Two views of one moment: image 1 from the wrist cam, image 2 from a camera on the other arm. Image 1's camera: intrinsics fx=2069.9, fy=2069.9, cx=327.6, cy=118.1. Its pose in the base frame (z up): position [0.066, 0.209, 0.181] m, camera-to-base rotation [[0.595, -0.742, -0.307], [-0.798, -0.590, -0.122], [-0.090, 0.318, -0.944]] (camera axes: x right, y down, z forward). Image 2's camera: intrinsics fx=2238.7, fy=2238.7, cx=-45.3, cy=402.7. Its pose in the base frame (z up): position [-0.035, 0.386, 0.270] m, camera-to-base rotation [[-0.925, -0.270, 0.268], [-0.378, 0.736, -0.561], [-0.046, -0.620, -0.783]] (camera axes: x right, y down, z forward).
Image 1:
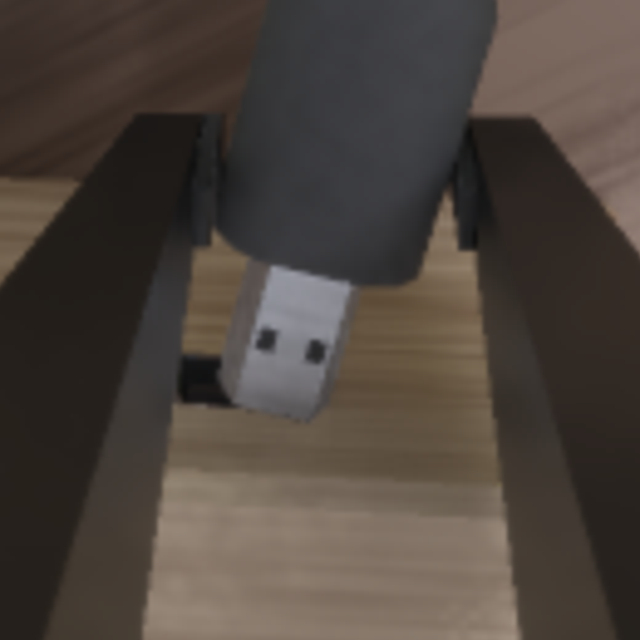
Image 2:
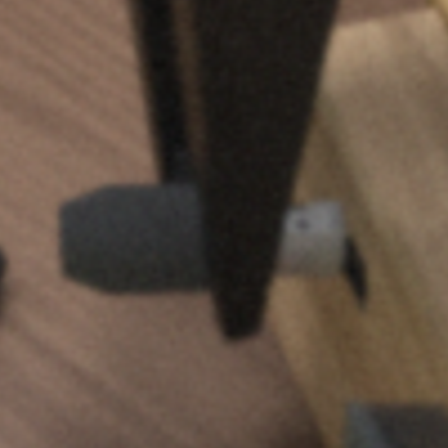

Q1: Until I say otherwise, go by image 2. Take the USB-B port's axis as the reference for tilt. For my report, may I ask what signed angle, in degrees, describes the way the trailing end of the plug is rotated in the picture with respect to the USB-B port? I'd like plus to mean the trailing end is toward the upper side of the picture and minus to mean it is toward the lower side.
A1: +12°

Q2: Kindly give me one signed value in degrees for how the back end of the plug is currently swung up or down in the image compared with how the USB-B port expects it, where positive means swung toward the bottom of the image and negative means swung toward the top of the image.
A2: -12°

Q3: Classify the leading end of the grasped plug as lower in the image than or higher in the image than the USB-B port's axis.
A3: higher

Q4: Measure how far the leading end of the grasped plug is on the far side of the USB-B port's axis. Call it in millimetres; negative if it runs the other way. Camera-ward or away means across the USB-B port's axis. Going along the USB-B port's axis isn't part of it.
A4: 0

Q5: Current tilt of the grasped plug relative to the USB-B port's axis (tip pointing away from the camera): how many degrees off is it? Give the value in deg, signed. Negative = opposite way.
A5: -8

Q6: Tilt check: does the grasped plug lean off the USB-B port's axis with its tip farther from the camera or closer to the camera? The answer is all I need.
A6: closer
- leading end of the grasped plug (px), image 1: (273, 390)
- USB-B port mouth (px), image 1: (231, 381)
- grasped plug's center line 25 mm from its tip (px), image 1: (363, 73)
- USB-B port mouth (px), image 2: (355, 271)
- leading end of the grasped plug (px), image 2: (340, 236)
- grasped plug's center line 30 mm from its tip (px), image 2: (115, 239)
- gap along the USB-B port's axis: 1 mm
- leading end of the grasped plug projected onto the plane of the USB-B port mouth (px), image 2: (348, 235)
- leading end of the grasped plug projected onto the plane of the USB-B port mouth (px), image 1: (273, 404)

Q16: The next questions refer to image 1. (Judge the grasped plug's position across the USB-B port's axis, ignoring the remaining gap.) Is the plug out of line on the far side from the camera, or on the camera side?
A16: On the camera side, 4 mm.

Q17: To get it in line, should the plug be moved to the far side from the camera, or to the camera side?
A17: To the far side from the camera, 4 mm.

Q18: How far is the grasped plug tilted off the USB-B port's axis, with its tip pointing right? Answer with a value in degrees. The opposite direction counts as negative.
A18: -14
